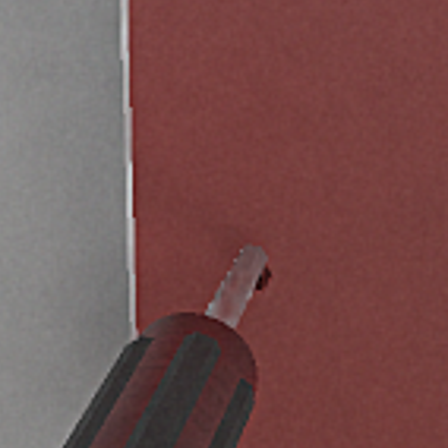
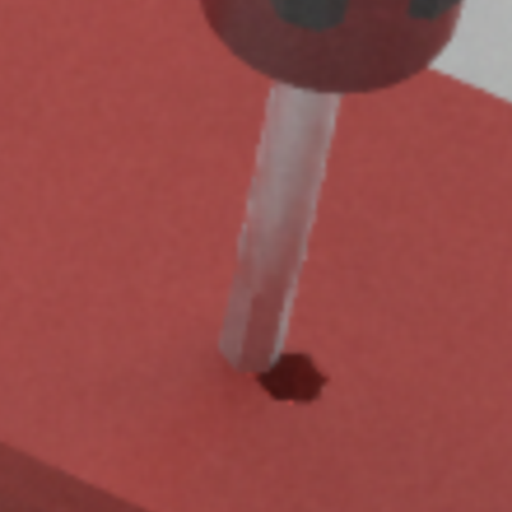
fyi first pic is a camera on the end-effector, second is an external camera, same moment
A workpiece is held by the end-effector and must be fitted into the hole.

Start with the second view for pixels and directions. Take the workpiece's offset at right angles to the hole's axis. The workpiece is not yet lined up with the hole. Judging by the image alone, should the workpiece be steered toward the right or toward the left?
Toward the right

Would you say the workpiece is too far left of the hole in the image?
Yes

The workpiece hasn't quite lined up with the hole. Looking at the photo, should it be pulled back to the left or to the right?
It should be pulled back to the right.

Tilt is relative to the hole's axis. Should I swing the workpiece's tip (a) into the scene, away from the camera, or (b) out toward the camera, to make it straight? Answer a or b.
b

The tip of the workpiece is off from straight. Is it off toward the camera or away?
away

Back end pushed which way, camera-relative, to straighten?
Away from the camera.

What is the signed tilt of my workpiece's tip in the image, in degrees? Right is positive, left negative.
2°
